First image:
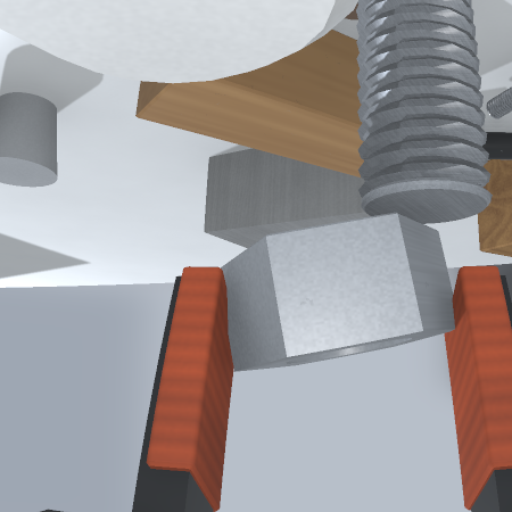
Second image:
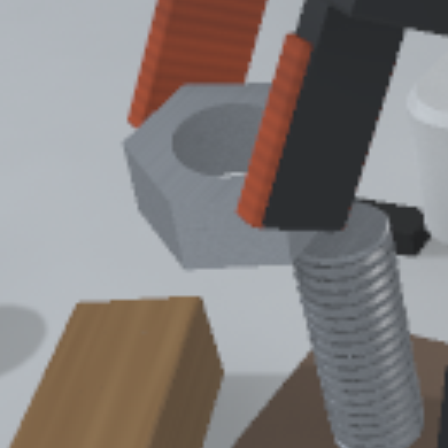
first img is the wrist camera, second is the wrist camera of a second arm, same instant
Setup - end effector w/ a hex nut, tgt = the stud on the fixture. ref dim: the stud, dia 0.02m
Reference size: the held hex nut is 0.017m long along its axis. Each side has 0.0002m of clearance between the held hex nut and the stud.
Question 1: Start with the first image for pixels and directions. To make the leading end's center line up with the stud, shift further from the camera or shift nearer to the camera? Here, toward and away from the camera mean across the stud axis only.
Nearer
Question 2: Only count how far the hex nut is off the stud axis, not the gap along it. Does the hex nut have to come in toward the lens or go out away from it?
in
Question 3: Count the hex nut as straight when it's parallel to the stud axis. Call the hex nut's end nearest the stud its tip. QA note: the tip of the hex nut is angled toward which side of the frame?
Left
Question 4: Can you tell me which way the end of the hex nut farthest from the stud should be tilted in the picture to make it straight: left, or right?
Left
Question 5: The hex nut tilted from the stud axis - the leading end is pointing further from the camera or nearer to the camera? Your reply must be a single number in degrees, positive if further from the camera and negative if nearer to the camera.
-1
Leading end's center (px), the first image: (329, 248)
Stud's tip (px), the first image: (426, 208)
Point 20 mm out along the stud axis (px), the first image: (430, 344)
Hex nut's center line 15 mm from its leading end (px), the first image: (346, 339)
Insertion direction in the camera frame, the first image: [-0.01, -0.96, 0.27]
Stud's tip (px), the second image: (338, 229)
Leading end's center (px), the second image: (242, 207)
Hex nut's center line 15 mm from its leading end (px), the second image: (232, 147)
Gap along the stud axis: 3.5 mm
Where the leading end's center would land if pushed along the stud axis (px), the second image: (246, 222)
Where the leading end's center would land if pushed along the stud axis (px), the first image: (329, 228)
